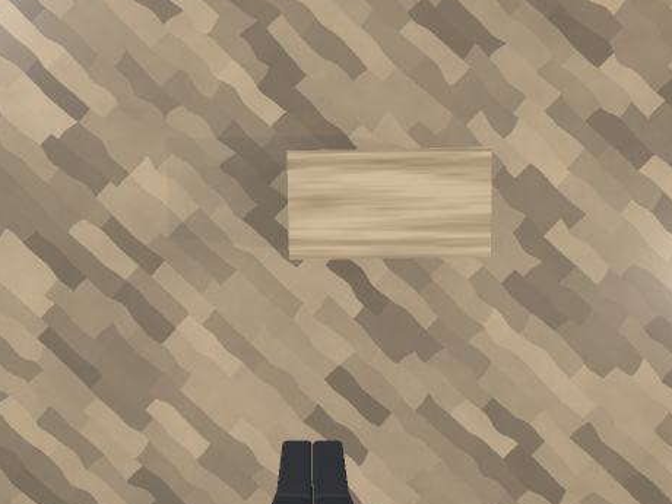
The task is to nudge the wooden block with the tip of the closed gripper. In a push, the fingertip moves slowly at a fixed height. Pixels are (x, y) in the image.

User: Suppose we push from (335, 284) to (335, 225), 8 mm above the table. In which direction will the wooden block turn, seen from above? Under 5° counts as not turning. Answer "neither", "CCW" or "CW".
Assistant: CW
